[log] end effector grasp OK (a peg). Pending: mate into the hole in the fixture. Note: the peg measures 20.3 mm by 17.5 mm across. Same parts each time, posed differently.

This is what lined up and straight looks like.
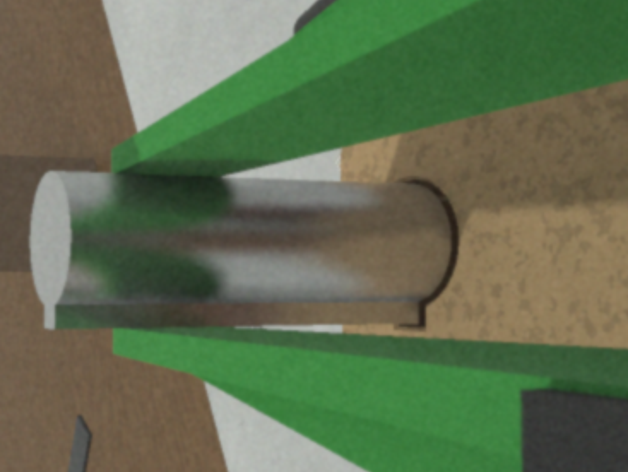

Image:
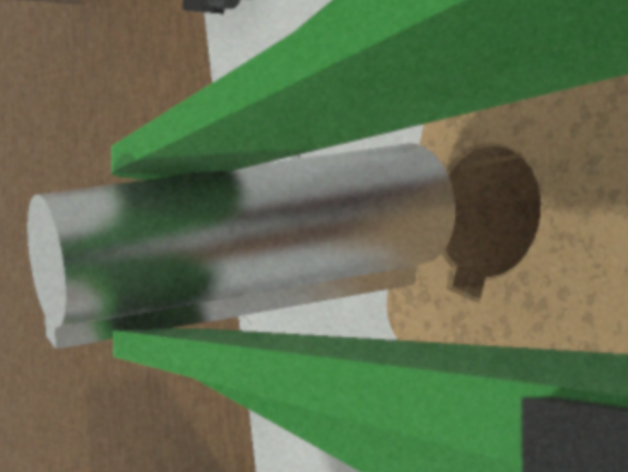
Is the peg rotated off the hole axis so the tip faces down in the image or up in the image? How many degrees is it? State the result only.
9.2° up

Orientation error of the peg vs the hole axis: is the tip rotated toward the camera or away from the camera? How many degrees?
2.4° toward

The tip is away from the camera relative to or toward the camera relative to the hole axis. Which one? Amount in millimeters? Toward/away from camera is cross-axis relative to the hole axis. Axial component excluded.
3.0 mm away

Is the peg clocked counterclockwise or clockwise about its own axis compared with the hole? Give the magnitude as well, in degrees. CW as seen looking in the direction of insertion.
1.2° clockwise

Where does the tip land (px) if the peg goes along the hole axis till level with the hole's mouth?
[467, 205]

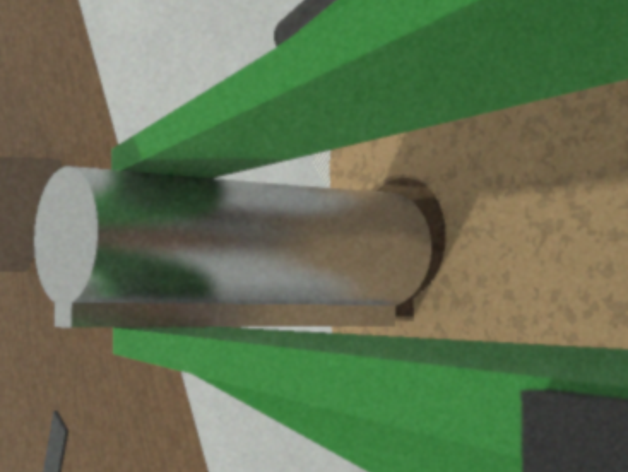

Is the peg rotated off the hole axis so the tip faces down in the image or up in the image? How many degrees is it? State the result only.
1.3° down

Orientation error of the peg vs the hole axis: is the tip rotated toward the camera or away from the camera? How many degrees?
6.2° away

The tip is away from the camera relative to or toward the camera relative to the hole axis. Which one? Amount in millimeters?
0.8 mm toward

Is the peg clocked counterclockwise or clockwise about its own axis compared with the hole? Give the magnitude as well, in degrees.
0.0°

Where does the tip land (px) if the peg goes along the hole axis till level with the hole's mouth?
[399, 250]

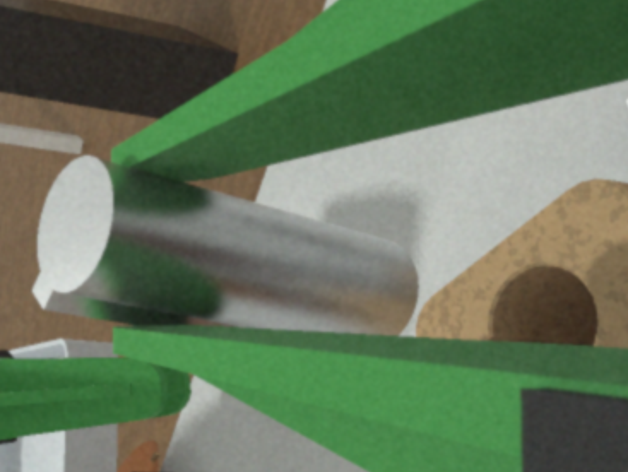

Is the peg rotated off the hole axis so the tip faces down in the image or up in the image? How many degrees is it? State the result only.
5.0° down

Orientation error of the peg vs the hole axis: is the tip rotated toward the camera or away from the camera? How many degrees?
9.1° away

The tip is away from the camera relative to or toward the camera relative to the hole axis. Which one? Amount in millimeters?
5.5 mm away

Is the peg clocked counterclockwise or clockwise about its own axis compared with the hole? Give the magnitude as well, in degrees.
25.9° counterclockwise

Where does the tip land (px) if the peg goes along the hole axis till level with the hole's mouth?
[511, 308]

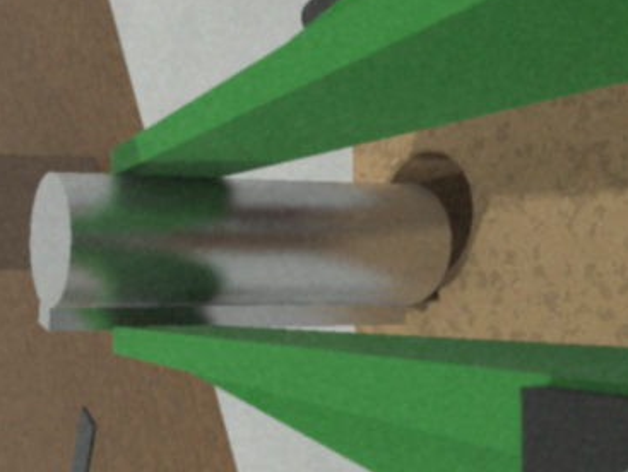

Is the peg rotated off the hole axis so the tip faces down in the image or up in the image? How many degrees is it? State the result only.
0.1° up

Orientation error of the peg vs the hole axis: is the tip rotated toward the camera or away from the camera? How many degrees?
0.0°

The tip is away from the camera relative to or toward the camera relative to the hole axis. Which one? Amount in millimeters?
0.5 mm toward

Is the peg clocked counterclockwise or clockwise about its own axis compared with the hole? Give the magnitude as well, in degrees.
13.5° clockwise

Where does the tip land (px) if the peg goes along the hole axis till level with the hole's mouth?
[422, 244]

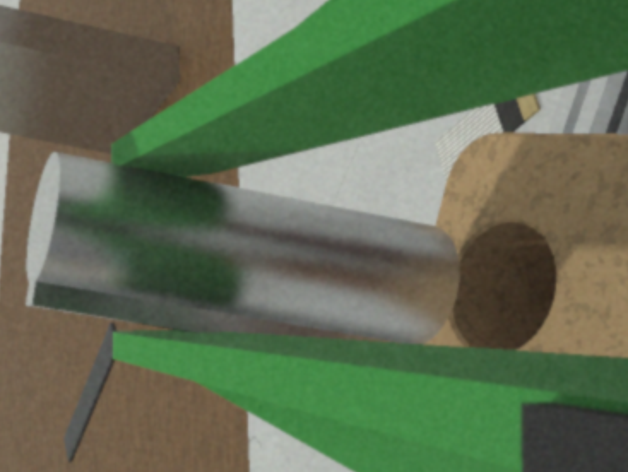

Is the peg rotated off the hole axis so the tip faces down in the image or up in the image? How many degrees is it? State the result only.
0.3° down

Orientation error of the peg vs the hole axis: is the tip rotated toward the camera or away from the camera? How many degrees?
4.0° toward

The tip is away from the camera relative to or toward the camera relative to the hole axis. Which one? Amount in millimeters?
3.4 mm away

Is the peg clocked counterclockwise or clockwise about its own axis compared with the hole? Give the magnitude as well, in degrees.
11.4° counterclockwise

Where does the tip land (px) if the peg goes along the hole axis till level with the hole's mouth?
[476, 296]

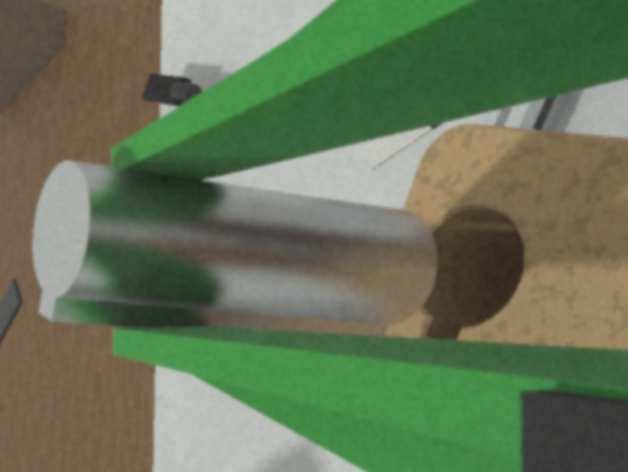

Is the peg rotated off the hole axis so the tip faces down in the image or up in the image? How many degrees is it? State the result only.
7.0° up

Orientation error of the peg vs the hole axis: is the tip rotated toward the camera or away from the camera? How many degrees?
0.0°

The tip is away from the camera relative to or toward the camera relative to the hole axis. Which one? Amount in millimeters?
2.6 mm away

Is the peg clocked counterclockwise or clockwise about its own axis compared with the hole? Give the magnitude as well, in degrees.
2.0° counterclockwise

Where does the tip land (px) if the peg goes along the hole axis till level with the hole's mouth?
[444, 281]

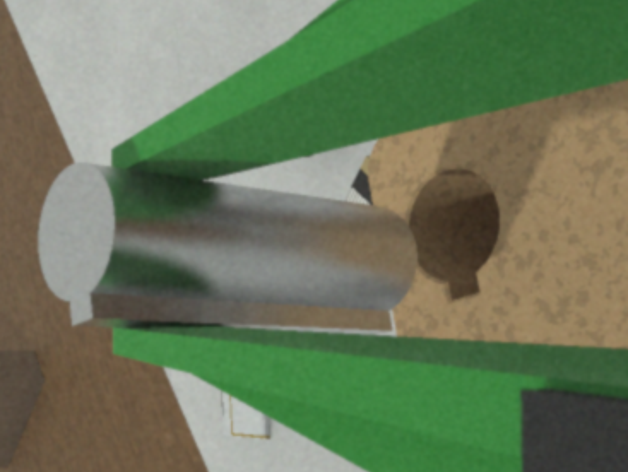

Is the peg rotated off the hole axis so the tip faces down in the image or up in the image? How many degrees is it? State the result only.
2.9° down

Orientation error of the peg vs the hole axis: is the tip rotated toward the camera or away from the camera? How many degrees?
9.4° away

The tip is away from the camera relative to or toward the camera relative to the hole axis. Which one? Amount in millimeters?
2.4 mm toward

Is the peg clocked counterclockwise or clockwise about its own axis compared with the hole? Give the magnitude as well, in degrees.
0.1° clockwise

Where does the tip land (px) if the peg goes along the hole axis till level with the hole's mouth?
[457, 264]
